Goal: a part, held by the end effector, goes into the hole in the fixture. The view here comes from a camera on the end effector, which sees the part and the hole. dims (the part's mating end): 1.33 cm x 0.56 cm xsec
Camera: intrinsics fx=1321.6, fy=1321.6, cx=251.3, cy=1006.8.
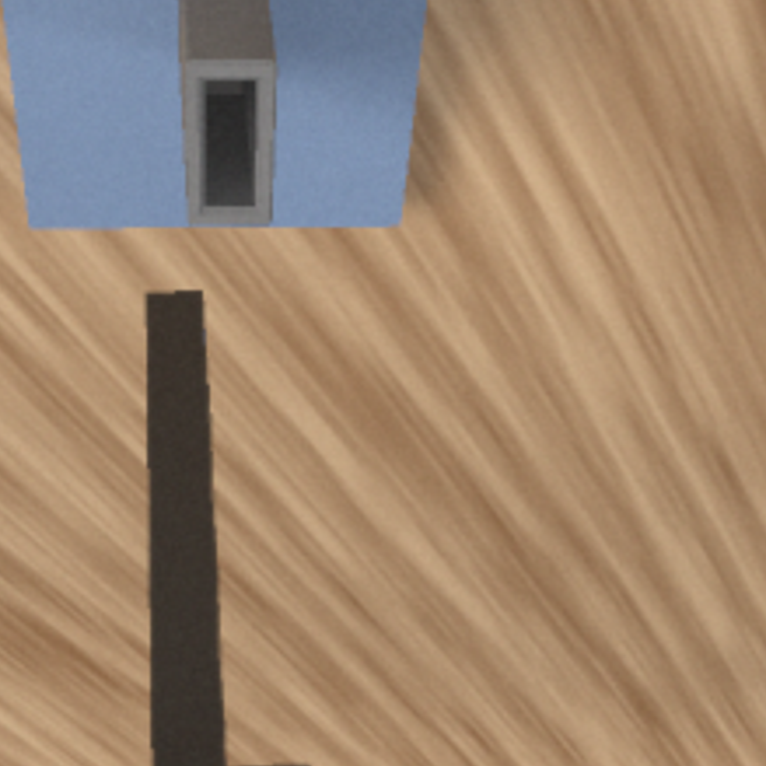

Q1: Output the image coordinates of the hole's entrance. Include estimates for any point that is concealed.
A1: (230, 149)
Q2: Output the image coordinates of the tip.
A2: (179, 348)
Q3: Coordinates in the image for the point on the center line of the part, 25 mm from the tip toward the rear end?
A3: (184, 524)
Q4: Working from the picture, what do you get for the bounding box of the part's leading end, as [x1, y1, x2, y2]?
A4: [153, 292, 203, 400]
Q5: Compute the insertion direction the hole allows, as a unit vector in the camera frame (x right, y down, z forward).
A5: [-0.05, -0.86, 0.51]
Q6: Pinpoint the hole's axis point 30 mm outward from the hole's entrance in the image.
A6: (243, 298)
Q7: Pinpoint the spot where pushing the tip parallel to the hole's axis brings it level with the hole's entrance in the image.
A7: (170, 146)
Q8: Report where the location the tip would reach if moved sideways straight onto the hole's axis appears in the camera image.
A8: (248, 350)
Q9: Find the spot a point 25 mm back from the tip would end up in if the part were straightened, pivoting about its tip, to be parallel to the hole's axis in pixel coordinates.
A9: (186, 512)
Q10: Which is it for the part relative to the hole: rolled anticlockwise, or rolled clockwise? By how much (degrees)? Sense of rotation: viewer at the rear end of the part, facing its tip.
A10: 3 degrees anticlockwise
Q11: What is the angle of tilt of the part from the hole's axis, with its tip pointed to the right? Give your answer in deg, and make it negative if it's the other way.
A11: 1
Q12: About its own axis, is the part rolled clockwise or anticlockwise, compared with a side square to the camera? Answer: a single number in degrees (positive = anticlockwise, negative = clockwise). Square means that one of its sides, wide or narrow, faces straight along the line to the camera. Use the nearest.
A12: 3
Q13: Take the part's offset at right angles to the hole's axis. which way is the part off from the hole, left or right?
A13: left
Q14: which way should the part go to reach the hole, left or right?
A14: right
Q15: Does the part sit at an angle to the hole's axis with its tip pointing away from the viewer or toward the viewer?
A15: Toward
